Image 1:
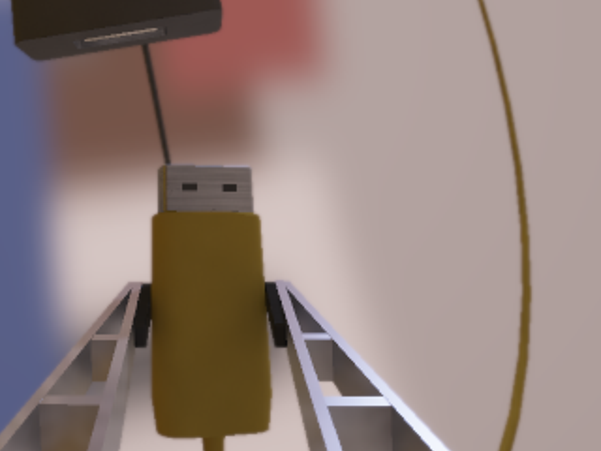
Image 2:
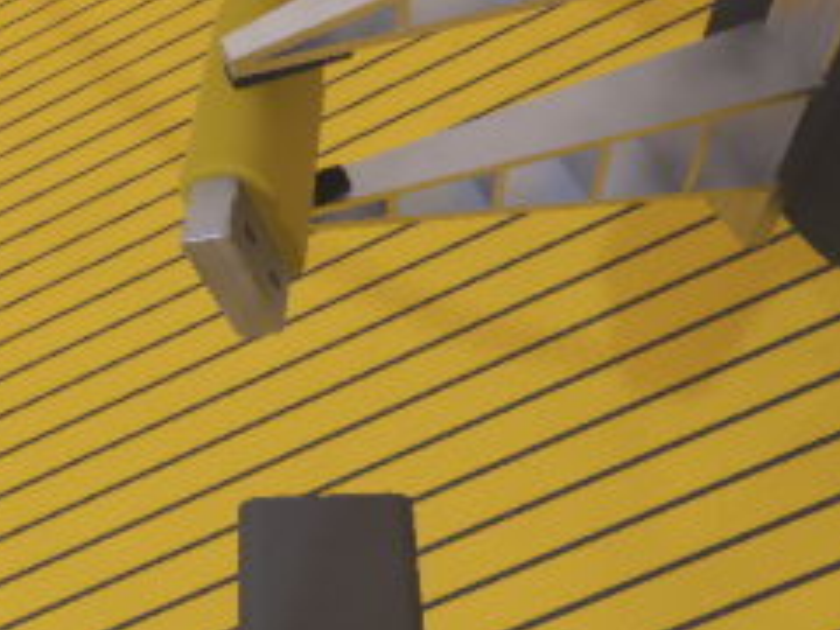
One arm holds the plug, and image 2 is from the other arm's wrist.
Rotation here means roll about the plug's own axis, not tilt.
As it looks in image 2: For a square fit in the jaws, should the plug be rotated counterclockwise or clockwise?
Clockwise
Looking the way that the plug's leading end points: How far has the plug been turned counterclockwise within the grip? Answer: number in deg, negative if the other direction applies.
-17
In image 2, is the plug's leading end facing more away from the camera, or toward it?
Toward
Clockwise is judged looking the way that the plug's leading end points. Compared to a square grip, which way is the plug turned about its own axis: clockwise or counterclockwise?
Clockwise
